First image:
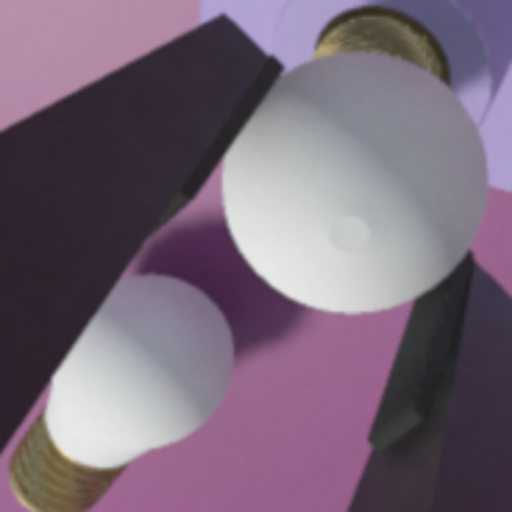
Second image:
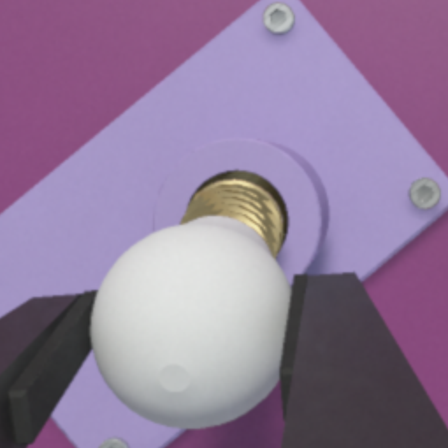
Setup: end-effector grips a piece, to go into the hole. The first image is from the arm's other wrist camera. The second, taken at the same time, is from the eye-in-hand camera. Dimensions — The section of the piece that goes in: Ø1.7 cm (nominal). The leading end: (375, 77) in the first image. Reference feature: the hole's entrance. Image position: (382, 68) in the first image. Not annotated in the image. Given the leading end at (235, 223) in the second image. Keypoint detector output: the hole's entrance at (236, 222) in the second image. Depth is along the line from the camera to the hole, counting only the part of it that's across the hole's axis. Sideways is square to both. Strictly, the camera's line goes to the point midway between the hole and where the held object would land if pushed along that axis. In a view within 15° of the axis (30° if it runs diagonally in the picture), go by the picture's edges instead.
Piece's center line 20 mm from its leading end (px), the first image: (366, 132)

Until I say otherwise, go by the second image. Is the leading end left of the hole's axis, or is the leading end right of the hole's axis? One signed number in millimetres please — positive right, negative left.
0
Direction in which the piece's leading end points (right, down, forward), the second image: [0.00, -0.30, 0.95]

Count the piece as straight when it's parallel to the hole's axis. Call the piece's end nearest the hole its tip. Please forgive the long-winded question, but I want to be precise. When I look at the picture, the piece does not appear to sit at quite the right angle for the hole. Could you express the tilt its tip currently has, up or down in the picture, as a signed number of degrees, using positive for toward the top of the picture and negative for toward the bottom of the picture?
+19°

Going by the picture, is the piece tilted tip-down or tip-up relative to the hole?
tip-up
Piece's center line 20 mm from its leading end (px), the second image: (214, 275)
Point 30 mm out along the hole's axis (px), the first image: (299, 199)
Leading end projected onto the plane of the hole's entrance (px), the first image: (381, 66)
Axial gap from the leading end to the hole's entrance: 3 mm
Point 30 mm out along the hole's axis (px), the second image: (204, 235)
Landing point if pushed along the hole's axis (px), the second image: (237, 222)

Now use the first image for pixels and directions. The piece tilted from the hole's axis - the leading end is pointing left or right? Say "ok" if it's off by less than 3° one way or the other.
Left

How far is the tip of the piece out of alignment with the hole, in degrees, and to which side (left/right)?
7 degrees, left
